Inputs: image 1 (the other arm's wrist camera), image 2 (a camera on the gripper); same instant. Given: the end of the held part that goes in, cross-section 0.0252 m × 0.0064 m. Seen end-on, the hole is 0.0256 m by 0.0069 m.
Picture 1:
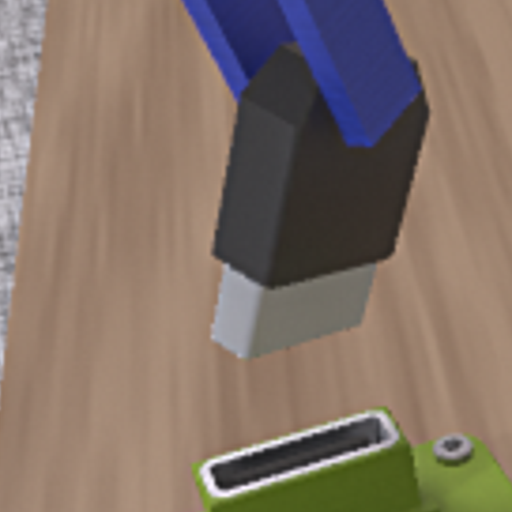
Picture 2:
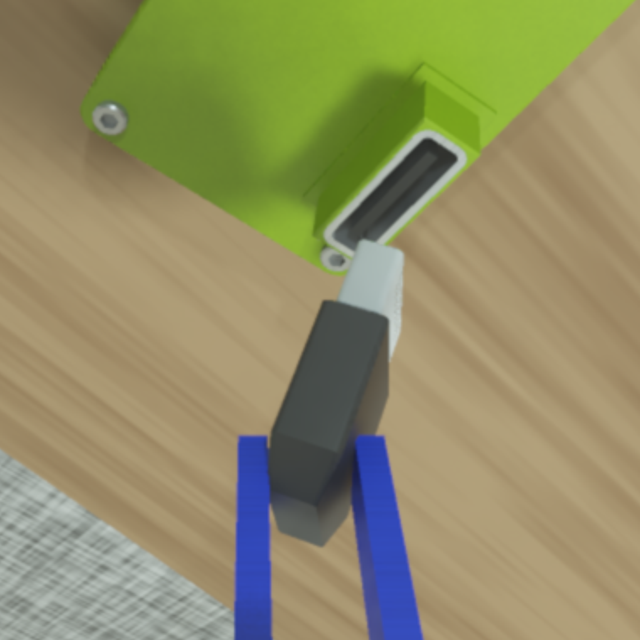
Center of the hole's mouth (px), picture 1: [300, 453]
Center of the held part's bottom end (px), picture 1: [290, 331]
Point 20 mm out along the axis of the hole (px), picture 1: [269, 330]
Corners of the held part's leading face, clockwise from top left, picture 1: [207, 337], [329, 303], [364, 324], [246, 362]
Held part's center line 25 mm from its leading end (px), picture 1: [330, 147]
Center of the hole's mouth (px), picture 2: [392, 198]
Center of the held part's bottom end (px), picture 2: [381, 288]
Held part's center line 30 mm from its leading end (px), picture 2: [312, 475]
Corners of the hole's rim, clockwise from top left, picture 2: [426, 134], [461, 157], [361, 256], [328, 236]
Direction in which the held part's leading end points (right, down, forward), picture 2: [0.37, -0.81, 0.46]
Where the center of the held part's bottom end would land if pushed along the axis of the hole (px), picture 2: [387, 213]
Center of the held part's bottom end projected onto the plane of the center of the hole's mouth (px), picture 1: [316, 443]

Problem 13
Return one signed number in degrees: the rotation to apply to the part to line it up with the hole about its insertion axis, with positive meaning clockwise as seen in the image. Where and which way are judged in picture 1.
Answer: 34

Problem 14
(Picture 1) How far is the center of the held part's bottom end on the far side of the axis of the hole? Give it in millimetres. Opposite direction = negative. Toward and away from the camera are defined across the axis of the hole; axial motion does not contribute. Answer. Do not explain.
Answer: 1.6

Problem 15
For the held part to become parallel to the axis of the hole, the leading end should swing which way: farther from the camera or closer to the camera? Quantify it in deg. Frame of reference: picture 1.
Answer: Farther, 3°

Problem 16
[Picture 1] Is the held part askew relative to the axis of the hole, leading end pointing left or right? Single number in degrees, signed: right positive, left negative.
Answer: -24

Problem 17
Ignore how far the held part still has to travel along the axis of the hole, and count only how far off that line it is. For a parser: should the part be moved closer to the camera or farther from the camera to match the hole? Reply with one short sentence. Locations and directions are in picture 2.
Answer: It should be moved closer to the camera.

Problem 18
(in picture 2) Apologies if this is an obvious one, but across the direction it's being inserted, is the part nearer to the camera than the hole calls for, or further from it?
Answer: further
